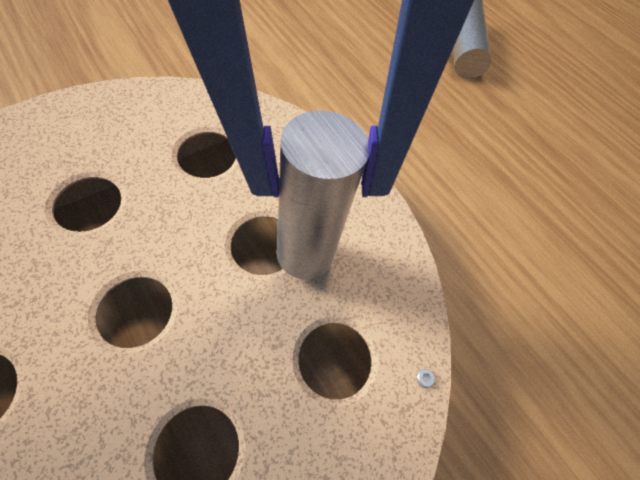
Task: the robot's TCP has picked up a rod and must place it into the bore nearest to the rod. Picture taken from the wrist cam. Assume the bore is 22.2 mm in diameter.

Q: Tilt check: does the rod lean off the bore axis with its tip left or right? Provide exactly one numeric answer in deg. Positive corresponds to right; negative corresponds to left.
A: -2

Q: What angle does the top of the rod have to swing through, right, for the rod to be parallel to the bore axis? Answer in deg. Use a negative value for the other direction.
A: -2

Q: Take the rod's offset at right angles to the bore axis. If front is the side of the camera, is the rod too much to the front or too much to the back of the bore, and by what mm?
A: Too much to the front, 6.1 mm.

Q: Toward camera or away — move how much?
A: 6.1 mm away from the camera.

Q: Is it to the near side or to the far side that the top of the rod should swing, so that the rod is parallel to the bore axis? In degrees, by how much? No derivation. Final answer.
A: 2° to the near side

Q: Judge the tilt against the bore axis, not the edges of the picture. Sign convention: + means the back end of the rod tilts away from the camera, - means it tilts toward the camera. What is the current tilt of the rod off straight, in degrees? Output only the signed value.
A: +2
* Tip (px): (305, 253)
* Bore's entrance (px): (263, 243)
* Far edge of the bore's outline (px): (263, 215)
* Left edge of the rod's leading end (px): (276, 253)
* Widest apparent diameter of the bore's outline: 66 px
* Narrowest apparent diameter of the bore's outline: 59 px
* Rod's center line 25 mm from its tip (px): (313, 211)
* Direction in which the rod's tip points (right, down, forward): [-0.12, 0.47, 0.87]
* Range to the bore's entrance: 12.7 cm
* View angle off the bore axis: 26°
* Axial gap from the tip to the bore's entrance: 4.7 mm
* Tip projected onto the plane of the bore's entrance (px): (304, 258)
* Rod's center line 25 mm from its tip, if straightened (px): (309, 213)
